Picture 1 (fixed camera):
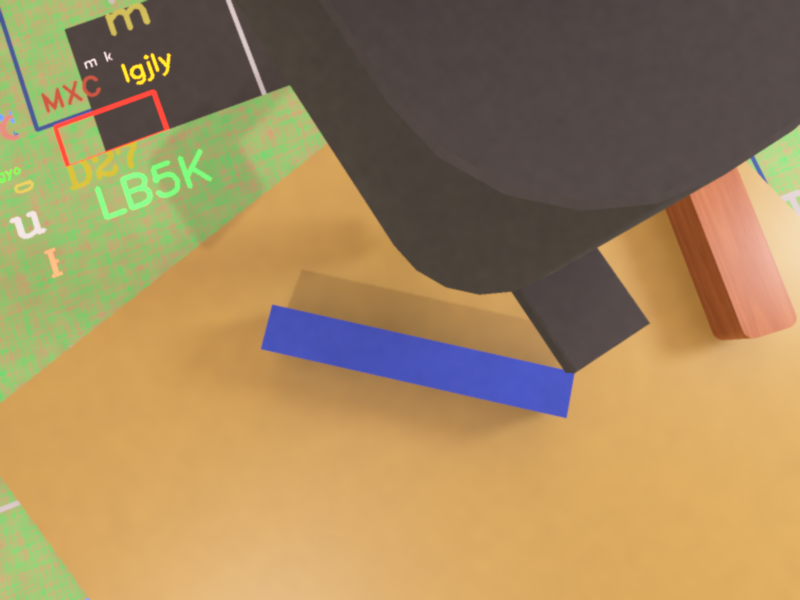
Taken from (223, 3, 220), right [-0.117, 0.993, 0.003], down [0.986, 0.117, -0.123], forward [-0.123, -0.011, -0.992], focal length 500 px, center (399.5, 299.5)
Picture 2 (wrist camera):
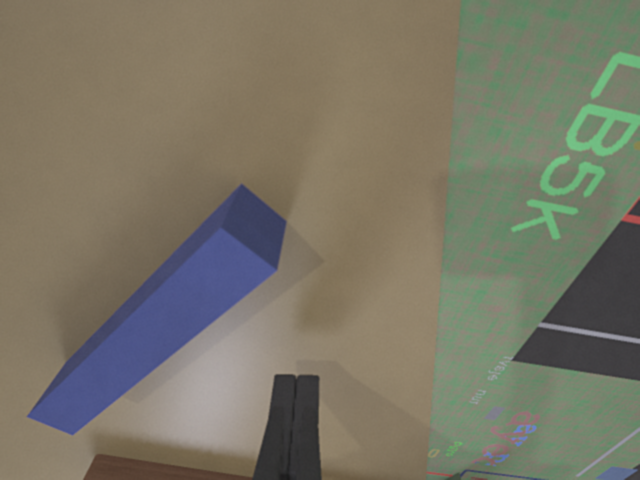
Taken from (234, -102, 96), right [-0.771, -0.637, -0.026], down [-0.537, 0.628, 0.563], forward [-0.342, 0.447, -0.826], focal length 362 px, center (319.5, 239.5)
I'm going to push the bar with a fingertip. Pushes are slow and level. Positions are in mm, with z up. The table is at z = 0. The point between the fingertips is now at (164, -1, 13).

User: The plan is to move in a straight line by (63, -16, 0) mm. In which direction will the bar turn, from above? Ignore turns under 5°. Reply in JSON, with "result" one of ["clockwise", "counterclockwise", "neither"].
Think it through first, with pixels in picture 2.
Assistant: The push goes from (297, 383) to (163, 275).
In picture 2, it goes mostly left.
The center of mass is at (144, 327).
The push's line passes above the center of mass.
Pushing left, above the center of mass, turns it counterclockwise.
Answer: {"result": "counterclockwise"}

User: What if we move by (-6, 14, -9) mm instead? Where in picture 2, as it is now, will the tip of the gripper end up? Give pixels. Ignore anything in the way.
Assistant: (288, 384)

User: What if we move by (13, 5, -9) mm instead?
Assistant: (264, 354)
